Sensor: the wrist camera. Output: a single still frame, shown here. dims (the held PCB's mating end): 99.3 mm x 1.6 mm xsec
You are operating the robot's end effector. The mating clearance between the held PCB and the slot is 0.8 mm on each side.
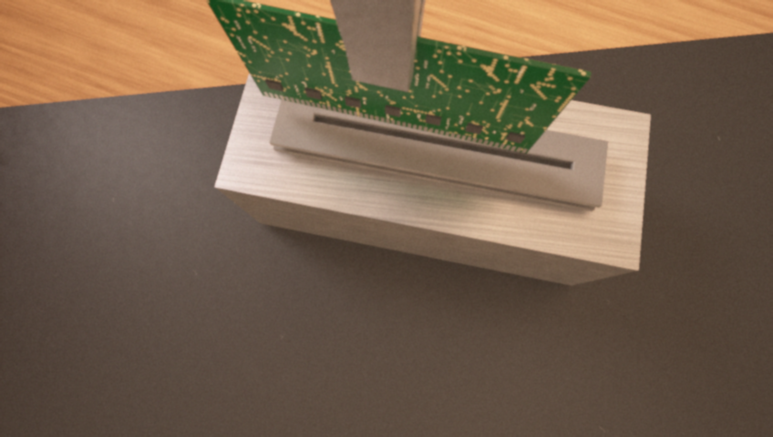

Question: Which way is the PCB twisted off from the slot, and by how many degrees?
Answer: Clockwise, 2.0°
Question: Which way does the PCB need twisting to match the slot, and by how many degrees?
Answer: Counterclockwise, 2.0°
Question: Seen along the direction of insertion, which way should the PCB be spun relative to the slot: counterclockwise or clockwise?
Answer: It should be spun counterclockwise.
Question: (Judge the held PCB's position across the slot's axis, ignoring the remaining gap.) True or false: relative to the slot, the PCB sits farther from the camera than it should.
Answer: True
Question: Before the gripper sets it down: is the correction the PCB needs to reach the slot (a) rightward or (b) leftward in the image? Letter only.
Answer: a
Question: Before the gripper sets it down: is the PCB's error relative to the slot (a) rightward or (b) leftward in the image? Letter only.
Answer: b
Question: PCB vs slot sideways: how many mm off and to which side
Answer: 19.1 mm, left
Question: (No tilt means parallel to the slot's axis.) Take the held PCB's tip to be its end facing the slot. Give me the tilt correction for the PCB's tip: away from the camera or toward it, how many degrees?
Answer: Toward the camera, 1.6°
